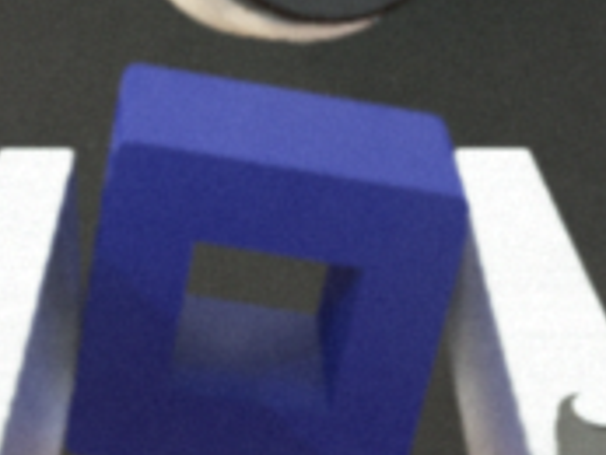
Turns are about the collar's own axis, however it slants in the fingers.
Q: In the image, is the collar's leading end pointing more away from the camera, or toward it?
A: Away

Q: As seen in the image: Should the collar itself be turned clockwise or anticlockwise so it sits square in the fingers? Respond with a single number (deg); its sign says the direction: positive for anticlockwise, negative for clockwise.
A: 11

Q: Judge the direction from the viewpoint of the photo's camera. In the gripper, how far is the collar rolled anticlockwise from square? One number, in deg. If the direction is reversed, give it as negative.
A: -11

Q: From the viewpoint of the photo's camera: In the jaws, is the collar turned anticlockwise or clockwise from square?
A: Clockwise
